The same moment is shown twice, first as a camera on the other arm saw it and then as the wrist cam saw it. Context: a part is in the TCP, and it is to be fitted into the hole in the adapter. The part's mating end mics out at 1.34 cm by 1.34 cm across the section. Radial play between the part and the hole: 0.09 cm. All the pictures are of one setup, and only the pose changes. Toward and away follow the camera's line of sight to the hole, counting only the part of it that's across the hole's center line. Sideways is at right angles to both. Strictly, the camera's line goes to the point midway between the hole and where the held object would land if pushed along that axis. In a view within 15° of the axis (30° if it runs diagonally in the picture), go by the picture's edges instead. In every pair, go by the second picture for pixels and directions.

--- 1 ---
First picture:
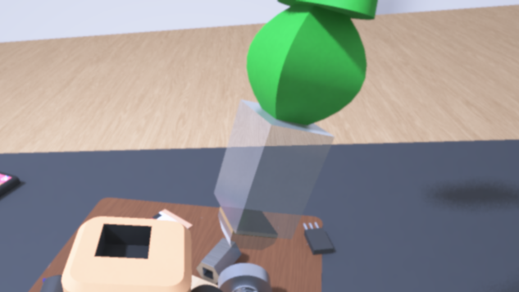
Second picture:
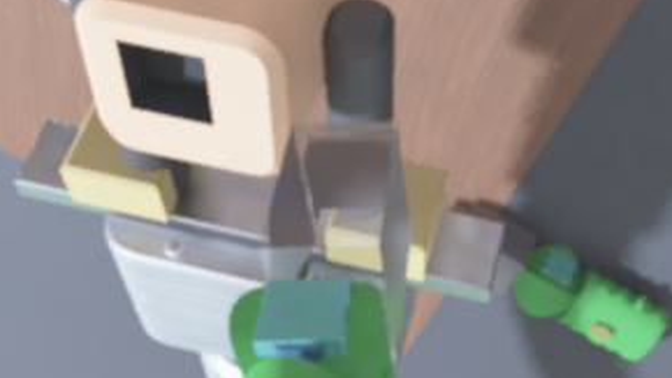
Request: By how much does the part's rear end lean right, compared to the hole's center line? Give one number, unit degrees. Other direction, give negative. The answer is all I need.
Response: 5.1
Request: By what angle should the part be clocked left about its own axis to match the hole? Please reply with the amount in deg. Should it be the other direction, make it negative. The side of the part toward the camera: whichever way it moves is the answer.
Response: -9.3
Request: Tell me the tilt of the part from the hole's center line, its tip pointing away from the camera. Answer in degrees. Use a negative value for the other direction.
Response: 11.1
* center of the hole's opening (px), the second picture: x=166, y=84
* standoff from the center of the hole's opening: 4 mm

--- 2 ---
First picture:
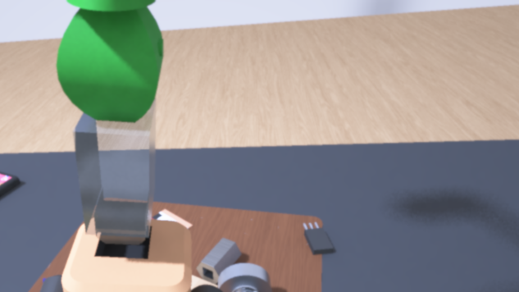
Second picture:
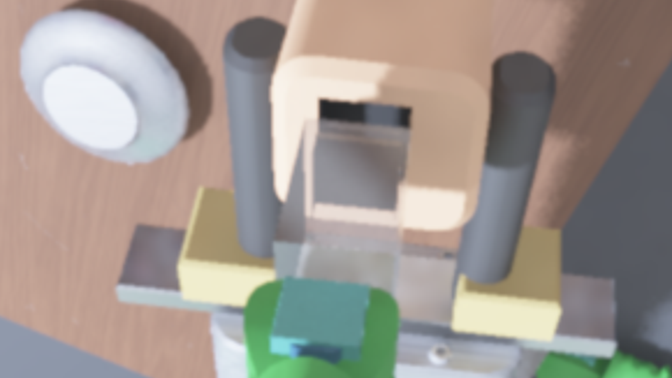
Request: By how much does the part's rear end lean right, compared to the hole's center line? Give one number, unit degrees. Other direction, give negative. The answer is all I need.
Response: 0.0
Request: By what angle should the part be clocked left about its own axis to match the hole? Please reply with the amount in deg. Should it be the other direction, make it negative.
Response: 0.0
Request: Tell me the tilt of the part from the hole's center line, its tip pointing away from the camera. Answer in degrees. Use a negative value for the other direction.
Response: 0.0
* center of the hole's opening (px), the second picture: x=363, y=140
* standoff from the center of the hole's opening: 3 mm

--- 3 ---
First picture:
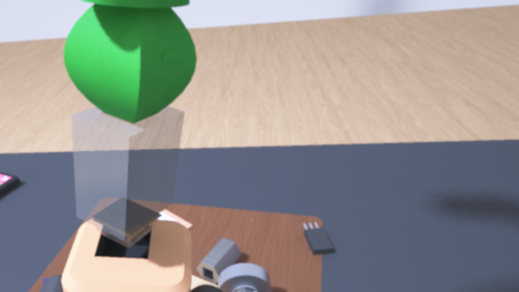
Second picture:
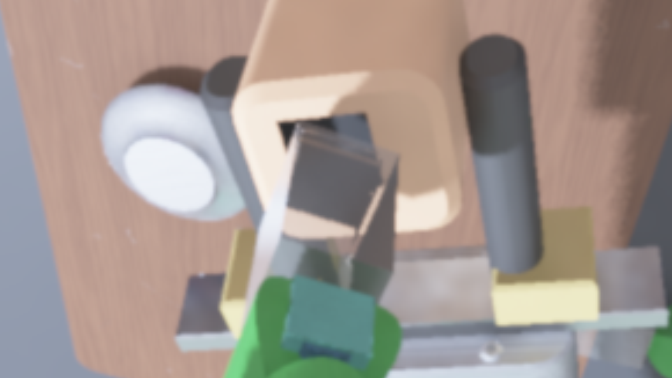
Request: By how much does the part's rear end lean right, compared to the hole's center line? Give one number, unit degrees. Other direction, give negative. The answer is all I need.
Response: 2.8
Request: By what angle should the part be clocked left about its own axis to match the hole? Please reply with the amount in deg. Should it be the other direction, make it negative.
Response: 30.6
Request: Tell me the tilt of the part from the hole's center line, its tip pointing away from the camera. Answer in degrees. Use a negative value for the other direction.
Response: 3.0
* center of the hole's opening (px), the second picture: x=331, y=154
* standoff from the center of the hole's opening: 2 mm

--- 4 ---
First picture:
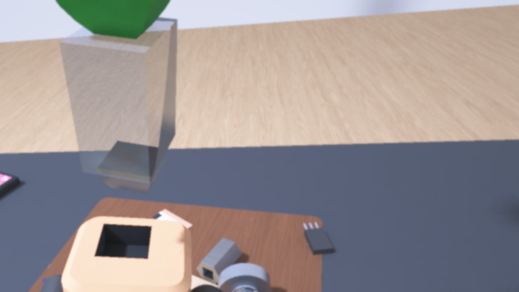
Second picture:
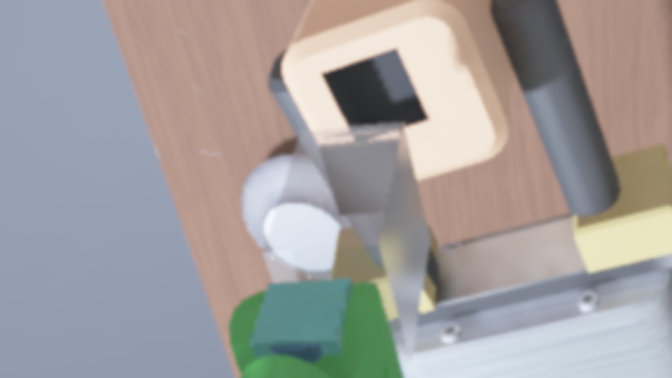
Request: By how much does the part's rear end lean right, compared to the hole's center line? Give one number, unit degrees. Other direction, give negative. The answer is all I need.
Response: 1.6
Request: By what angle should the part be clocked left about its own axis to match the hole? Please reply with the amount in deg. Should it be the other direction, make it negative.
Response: 13.1
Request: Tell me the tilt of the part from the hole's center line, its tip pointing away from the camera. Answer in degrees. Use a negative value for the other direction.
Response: -4.6
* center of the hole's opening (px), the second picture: x=375, y=97
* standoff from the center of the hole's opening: 22 mm

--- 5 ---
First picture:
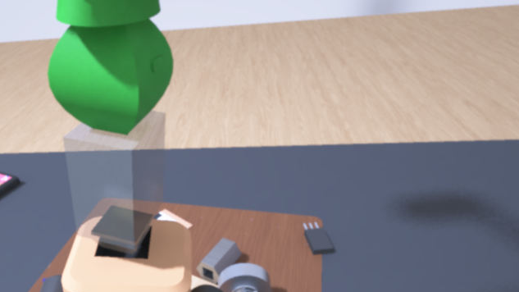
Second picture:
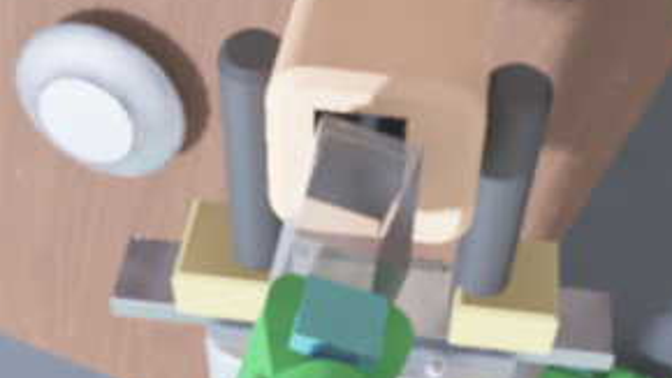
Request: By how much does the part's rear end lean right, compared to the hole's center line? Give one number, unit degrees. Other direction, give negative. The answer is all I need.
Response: 0.0
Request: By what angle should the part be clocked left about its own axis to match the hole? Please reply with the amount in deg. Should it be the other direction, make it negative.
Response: 15.9
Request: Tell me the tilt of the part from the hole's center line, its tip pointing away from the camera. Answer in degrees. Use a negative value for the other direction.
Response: -0.1
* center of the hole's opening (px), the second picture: x=358, y=151
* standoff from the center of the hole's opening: 0 mm
